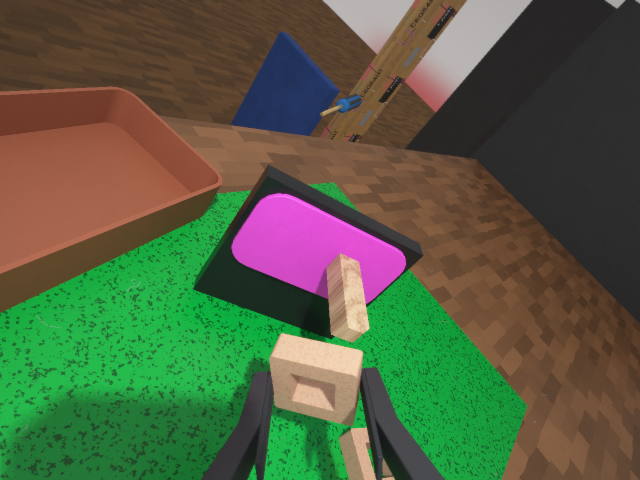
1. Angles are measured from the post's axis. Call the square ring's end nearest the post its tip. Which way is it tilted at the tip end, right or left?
right
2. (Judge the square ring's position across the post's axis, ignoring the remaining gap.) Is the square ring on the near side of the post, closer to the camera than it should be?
Yes
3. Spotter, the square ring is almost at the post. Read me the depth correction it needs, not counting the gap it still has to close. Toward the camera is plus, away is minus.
-7.5 mm
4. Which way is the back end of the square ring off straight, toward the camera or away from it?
Toward the camera, by 6°.
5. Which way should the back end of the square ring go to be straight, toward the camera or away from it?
Away from the camera, by 6°.
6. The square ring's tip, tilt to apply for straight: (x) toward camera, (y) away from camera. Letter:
x
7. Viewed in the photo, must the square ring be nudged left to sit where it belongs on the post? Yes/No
No
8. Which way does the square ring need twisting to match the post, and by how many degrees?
Clockwise, 34°
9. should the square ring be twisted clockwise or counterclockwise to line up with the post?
clockwise
